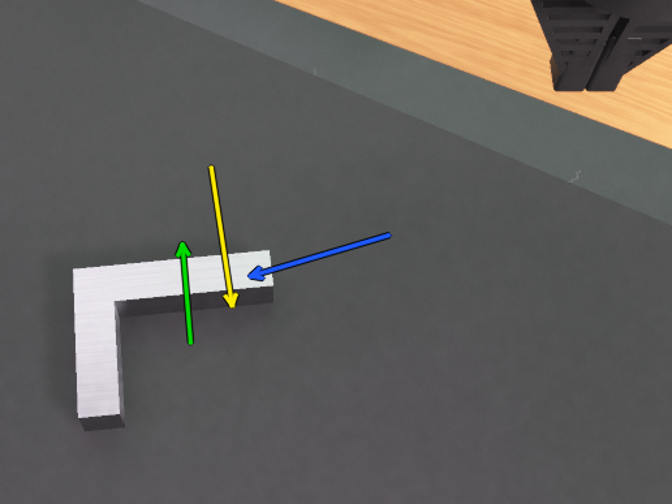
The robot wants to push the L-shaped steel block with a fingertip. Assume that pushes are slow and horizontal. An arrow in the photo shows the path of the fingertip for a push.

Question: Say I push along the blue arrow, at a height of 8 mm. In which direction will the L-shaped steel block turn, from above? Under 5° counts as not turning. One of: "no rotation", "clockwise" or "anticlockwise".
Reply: no rotation
